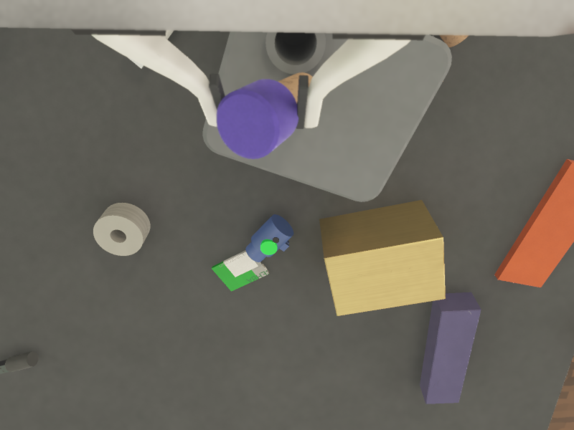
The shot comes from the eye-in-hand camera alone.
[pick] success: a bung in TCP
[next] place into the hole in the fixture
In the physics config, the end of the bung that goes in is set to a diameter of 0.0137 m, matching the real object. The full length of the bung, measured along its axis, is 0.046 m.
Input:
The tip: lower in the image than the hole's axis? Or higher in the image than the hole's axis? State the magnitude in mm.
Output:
15.6 mm lower
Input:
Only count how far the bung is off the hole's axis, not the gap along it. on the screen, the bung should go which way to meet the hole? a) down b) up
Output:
b
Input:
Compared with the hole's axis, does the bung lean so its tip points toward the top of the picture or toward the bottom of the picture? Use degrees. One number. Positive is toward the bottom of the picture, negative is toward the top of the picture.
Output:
1
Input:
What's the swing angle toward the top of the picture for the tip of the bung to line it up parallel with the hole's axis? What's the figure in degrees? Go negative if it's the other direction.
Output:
1
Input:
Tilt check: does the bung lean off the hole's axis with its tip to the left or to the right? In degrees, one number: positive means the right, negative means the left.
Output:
21
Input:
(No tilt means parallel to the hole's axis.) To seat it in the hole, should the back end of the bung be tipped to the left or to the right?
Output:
right
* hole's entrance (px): (295, 43)
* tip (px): (302, 90)
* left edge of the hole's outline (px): (274, 43)
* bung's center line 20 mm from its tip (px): (281, 104)
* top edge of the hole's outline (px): (295, 20)
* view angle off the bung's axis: 23 degrees
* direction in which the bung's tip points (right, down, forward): [0.37, -0.46, 0.81]
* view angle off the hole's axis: 8 degrees
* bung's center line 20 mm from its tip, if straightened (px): (304, 106)
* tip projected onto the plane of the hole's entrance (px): (302, 89)
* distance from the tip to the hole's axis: 15.8 mm
